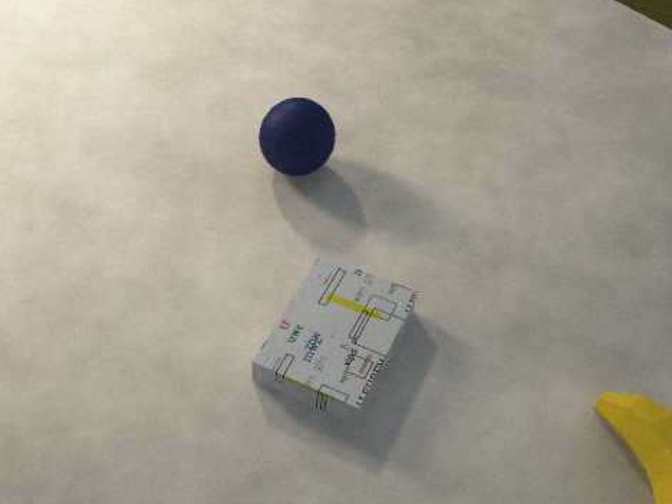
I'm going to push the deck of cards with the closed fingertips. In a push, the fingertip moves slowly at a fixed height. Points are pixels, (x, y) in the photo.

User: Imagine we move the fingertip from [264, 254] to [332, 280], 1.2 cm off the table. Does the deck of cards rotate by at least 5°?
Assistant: Yes.
